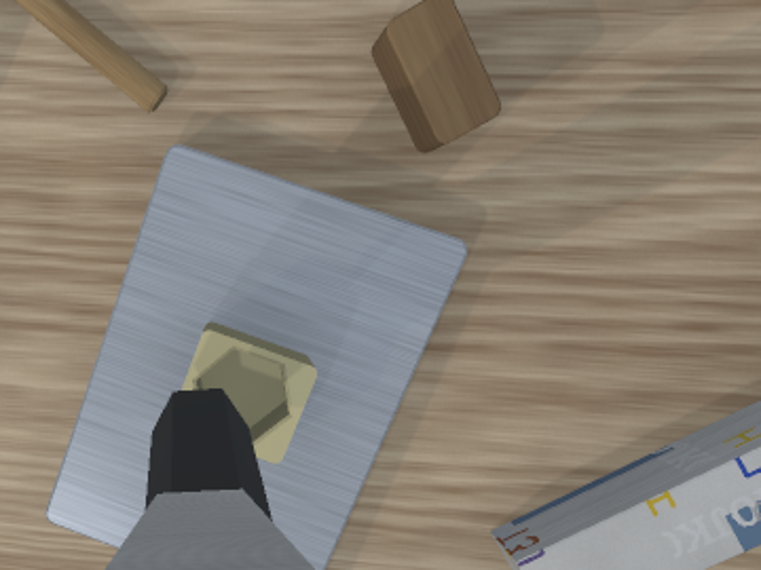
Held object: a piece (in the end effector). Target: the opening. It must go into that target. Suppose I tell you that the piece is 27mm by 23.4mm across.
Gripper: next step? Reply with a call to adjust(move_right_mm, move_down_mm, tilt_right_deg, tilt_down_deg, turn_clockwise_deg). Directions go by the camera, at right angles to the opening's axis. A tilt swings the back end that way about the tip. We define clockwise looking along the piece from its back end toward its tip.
adjust(11.7, -5.7, -4, -6, 23)
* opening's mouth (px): (242,397)
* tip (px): (199,429)
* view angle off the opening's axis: 11.3°
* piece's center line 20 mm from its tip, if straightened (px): (196,447)
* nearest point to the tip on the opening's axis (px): (242,411)
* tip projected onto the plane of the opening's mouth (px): (202,414)
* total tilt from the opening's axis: 7.7°
